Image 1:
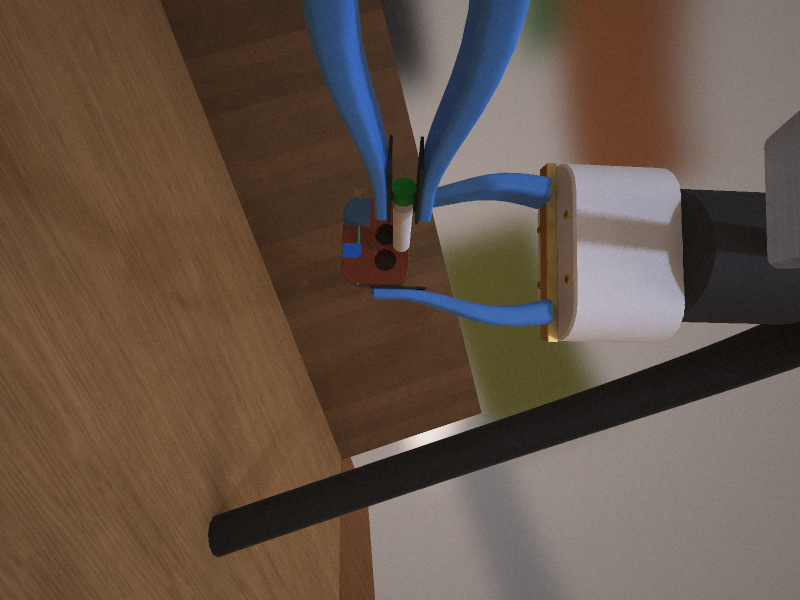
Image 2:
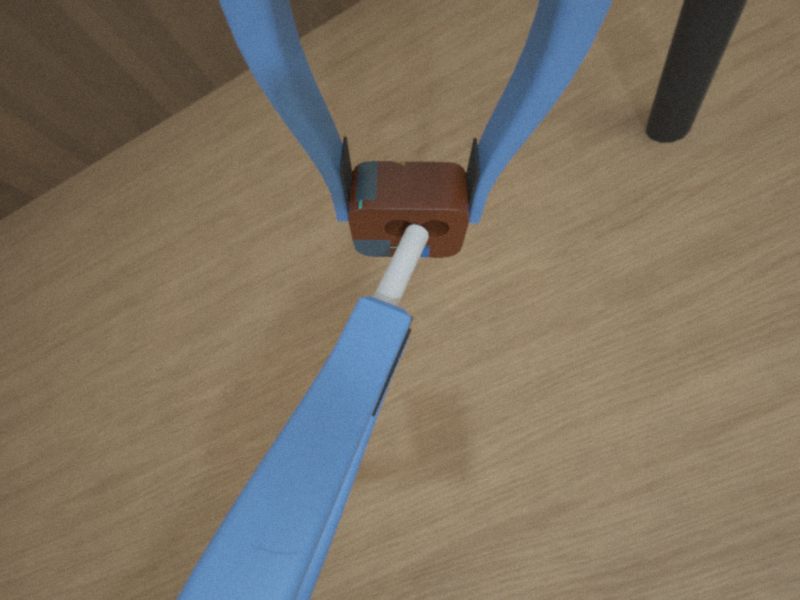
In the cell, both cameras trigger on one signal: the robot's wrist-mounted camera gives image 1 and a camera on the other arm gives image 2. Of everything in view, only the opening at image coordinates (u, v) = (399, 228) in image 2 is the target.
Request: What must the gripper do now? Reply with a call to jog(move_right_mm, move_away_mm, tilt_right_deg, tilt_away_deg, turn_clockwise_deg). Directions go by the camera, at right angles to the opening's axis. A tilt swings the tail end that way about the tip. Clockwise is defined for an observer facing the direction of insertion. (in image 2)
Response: jog(-7.0, 7.8, 22, 0, 0)
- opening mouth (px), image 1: (385, 234)
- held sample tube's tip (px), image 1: (401, 245)
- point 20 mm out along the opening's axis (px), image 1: (385, 224)
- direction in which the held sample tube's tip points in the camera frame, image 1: [-0.03, 0.44, 0.90]
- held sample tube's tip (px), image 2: (418, 231)
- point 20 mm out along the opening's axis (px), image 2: (398, 275)
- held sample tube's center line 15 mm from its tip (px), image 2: (401, 266)
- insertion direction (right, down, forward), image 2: [0.02, -0.91, 0.42]
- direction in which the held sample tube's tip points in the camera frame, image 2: [0.39, -0.84, 0.38]
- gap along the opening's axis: 0.007 m
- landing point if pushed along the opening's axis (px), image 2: (418, 216)
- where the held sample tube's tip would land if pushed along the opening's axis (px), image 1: (400, 248)
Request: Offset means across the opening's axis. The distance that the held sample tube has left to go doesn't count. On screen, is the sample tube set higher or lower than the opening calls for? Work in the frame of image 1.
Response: lower
